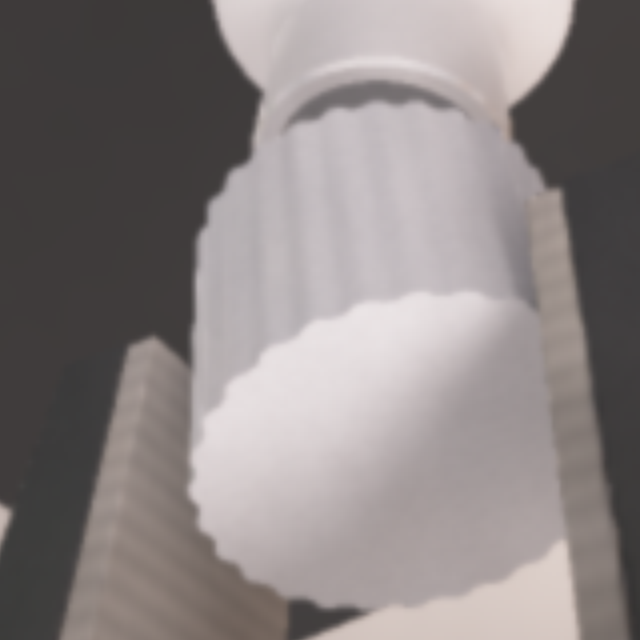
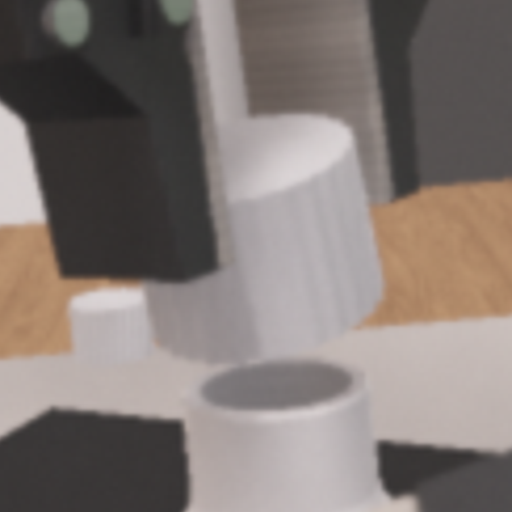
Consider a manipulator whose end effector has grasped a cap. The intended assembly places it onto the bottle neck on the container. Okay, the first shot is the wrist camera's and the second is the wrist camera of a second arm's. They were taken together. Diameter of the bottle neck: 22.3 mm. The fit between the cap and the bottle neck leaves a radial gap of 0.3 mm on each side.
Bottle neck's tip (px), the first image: (382, 163)
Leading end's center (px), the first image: (378, 250)
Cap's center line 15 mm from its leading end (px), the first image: (407, 412)
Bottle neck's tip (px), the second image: (275, 384)
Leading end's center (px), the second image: (267, 306)
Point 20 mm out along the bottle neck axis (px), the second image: (260, 217)
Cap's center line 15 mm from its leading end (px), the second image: (240, 188)
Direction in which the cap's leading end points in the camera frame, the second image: [0.22, 0.94, 0.25]
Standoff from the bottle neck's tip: 9 mm
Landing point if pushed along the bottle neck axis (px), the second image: (274, 385)
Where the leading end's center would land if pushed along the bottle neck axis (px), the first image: (383, 162)

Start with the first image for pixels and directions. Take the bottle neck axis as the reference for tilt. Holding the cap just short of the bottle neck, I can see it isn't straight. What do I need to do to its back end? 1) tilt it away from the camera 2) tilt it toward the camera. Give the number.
1

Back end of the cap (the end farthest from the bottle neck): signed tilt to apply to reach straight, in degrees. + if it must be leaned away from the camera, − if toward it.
7°

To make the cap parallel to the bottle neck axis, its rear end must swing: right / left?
Left

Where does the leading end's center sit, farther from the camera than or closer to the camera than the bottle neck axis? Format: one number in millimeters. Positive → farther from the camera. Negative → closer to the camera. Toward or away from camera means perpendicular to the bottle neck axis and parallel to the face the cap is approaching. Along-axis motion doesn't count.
0

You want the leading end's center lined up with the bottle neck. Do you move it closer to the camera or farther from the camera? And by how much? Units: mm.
0 mm

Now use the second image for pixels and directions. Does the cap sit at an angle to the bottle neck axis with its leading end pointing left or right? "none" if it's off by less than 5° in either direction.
Right

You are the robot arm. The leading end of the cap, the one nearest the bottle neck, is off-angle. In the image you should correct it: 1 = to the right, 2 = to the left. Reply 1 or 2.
2
